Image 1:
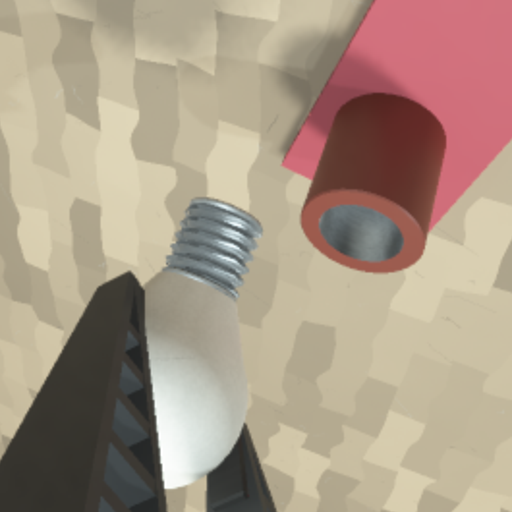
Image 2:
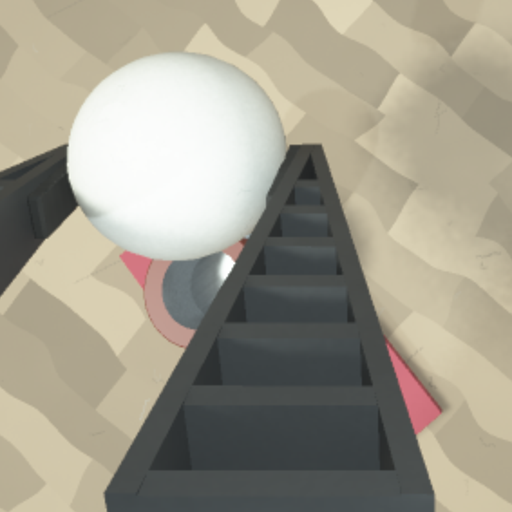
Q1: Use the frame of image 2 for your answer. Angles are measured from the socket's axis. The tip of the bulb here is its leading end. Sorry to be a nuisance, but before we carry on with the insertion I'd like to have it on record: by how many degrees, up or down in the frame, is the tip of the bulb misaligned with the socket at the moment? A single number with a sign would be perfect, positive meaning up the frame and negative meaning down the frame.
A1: -15°
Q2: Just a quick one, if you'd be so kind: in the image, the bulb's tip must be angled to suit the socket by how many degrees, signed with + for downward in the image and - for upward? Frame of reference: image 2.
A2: -15°
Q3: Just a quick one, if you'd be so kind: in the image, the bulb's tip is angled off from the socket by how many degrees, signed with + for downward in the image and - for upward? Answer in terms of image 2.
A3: +15°
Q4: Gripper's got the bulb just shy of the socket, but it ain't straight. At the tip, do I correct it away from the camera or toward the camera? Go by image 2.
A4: Away
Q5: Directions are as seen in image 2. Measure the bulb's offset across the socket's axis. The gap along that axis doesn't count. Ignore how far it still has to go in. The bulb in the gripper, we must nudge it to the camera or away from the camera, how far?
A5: Away from the camera, 24 mm.
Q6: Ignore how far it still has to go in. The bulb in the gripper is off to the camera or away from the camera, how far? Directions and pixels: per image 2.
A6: To the camera, 24 mm.
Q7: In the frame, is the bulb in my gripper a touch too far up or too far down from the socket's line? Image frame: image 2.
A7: up
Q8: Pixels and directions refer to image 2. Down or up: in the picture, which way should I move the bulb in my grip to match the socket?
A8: down
